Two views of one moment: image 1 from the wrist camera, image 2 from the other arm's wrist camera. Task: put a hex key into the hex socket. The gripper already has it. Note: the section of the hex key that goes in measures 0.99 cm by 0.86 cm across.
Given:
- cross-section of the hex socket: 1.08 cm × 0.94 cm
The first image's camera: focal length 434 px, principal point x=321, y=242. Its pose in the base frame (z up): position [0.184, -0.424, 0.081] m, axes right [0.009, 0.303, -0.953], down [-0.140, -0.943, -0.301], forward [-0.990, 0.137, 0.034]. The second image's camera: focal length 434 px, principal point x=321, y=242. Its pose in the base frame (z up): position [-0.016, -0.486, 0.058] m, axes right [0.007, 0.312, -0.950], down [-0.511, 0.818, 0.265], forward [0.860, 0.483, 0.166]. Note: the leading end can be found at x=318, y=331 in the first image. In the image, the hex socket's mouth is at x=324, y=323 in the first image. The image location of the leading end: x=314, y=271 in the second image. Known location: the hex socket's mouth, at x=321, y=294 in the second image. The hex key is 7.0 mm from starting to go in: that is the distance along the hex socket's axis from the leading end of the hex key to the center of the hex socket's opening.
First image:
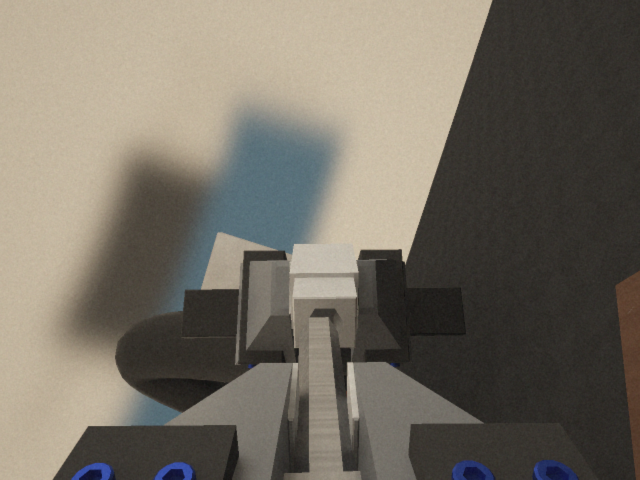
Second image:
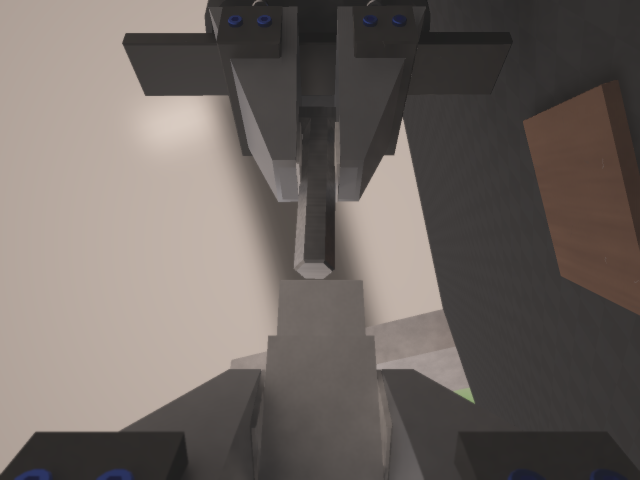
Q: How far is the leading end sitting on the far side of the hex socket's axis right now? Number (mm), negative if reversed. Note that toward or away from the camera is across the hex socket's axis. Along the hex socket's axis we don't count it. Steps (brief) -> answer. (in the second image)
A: The second image: leading end at x=314, y=271, hex socket at x=321, y=294
The first image: leading end at x=318, y=331, hex socket at x=324, y=323
Let g be the gap along the axis, d the offset away from the second image's camera, and s the offset to the right in the second image
s ≈ -1.7 mm
In the second image it looks 5.6 mm out along the axis: 0.91 g - 0.41 d = 5.6
In the first image it looks 1.9 mm out along the axis: 0.51 g - 0.86 d + 0.01 s = 1.9
Solving: g = 7.0 mm, d = 1.9 mm
So: 1.9
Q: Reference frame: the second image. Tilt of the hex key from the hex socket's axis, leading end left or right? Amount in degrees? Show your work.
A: Leading end at x=314, y=271
50 mm back along its center line: x=319, y=129
If it were straight, that would be at x=315, y=122
The difference has a component of 3.7 px right
At about 3.31 px/mm, that's 3.7 / 3.31 = 1.1 mm
Its back end leans asin(1.1 / 50) = 1° that way, so its leading end points left
So: left, 1 degree
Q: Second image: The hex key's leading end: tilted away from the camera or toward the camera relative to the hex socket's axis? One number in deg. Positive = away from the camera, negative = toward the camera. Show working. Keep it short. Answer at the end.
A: Leading end at x=314, y=271
50 mm back along its center line: x=319, y=129
If it were straight, that would be at x=315, y=122
The difference has a component of 7.0 px away from the camera
At about 2.48 px/mm, that's 7.0 / 2.48 = 2.8 mm
Its back end leans asin(2.8 / 50) = 3° that way, so its leading end points toward the camera
So: -3
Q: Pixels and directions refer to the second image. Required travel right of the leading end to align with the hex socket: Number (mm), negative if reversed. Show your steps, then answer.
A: Leading end at x=314, y=271, hex socket at x=321, y=294
Gap along the axis ≈ 7.0 mm
Pushed straight in, it lands at x=313, y=298
Its miss has a component of 7.2 px left
Scale that way ≈ 4.36 px/mm
Offset = 7.2 / 4.36 = 1.7 mm
So: 1.7
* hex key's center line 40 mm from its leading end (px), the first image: x=324, y=444
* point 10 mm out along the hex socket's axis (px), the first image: x=325, y=343
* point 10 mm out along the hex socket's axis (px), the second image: x=321, y=256
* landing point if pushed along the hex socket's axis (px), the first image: x=318, y=317
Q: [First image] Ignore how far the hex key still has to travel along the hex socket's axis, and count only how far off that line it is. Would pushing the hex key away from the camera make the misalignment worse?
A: No
